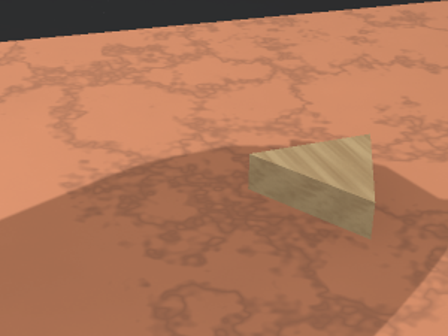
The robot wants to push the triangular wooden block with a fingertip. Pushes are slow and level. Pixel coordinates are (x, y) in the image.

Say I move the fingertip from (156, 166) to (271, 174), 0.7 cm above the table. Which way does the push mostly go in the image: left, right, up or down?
right

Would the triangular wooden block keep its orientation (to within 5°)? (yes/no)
yes
